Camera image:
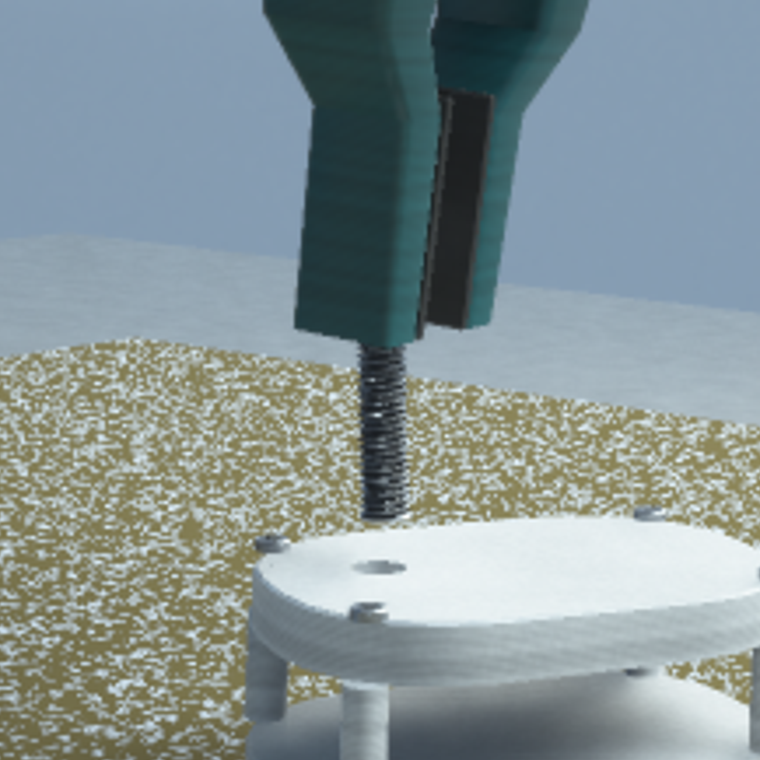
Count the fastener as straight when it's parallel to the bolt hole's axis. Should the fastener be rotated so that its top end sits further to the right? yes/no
yes
